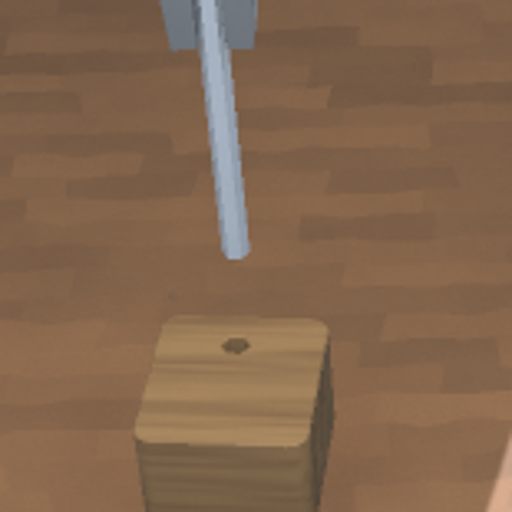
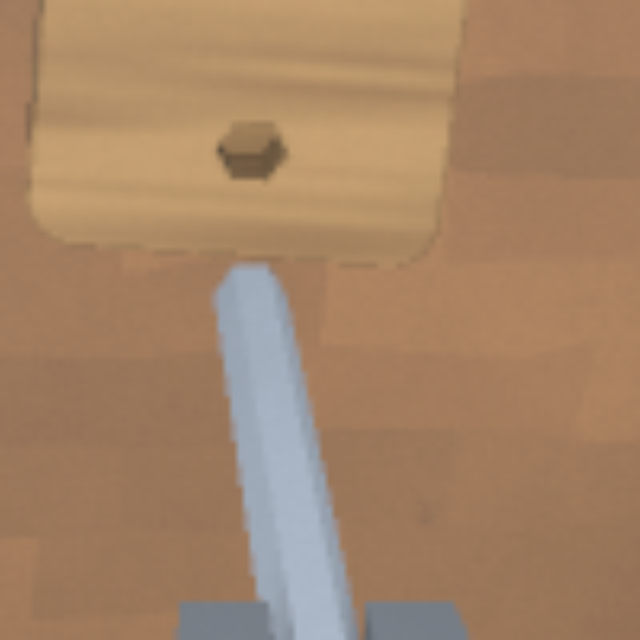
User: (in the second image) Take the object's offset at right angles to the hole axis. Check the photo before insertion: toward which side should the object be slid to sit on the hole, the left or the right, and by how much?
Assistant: The right, 2.3 mm
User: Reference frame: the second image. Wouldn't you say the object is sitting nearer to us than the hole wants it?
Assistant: No
